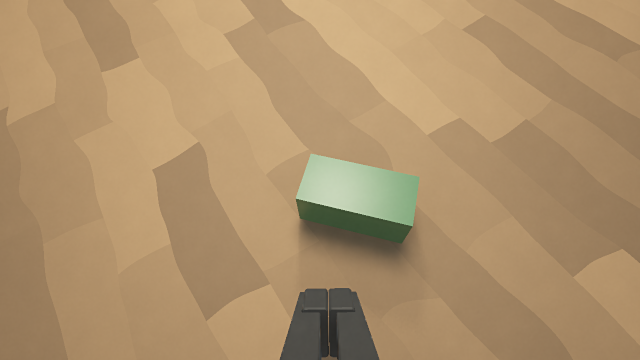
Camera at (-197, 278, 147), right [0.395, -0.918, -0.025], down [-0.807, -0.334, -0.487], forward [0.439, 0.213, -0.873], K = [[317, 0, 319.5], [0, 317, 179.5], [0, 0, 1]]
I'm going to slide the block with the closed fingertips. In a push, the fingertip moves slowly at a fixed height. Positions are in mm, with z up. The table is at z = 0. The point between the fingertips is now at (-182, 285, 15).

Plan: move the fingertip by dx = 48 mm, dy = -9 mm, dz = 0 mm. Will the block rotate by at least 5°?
Yes
